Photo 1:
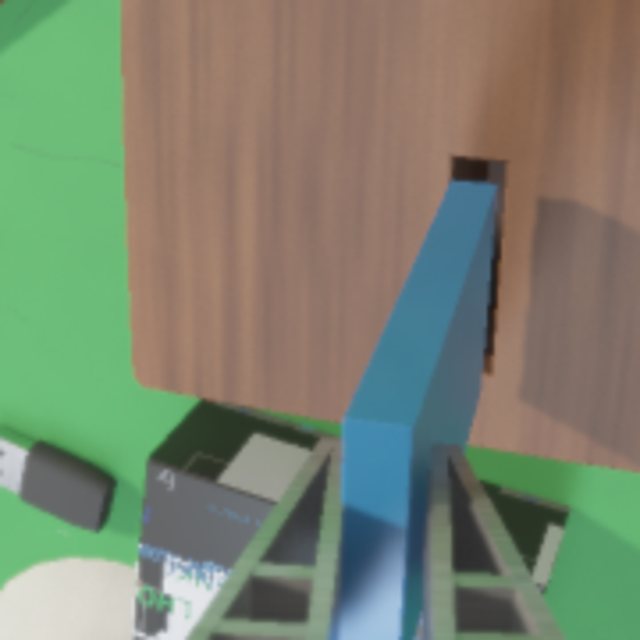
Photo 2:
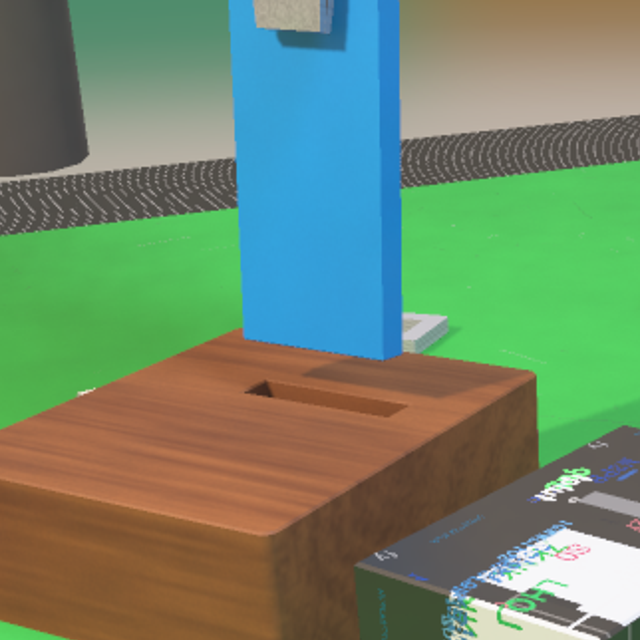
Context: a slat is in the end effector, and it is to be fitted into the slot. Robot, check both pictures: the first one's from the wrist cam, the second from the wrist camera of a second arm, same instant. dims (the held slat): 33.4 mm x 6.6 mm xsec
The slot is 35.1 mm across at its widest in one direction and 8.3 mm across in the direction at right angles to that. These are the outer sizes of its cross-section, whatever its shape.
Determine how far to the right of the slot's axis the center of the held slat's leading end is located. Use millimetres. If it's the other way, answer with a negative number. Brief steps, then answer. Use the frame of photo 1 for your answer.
Tip at (466, 289), slot at (472, 268)
Gap along the axis ≈ 10.0 mm
Pushed straight in, it lands at (481, 266)
Its miss has a component of 8.4 px to the right
Scale that way ≈ 6.38 px/mm
Offset = 8.4 / 6.38 = 1.3 mm
Final answer: 1.3

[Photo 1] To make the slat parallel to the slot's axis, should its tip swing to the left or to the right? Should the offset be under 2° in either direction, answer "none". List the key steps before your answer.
Tip at (466, 289)
50 mm back along its center line: (410, 458)
If it were straight, that would be at (367, 451)
The difference has a component of 42.7 px to the right
At about 8.55 px/mm, that's 42.7 / 8.55 = 5.0 mm
Its rear end leans asin(5.0 / 50) = 6° that way, so its tip points to the left
Final answer: right

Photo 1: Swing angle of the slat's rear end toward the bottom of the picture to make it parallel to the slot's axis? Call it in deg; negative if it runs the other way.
0

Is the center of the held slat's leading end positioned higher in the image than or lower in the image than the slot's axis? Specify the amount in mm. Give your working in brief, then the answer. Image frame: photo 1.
Tip at (466, 289), slot at (472, 268)
Gap along the axis ≈ 10.0 mm
Pushed straight in, it lands at (481, 266)
Its miss has a component of 3.3 px toward the top of the picture
Scale that way ≈ 6.05 px/mm
Offset = 3.3 / 6.05 = 0.5 mm
Final answer: 0.5 mm higher

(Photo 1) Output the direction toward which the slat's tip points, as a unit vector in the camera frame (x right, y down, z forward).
[0.18, -0.38, 0.91]

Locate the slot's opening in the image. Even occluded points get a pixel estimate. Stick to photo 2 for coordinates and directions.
(325, 397)

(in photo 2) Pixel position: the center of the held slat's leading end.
(322, 347)

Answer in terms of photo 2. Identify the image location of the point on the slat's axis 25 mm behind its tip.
(318, 218)

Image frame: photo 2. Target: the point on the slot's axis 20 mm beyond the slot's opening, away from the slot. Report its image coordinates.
(316, 299)

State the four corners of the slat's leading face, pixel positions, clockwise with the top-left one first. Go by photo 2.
(244, 339), (264, 333), (402, 354), (383, 361)

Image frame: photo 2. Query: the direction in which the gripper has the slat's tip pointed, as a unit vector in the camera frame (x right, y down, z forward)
[-0.03, 0.93, 0.36]

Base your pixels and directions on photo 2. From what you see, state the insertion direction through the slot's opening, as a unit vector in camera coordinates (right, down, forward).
[0.02, 0.90, 0.44]

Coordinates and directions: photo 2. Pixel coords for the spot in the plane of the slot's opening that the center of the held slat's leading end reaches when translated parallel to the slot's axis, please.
(326, 395)

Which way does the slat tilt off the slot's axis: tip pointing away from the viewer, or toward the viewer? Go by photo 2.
toward

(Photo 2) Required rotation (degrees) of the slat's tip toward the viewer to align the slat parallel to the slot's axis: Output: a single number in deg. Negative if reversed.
-5
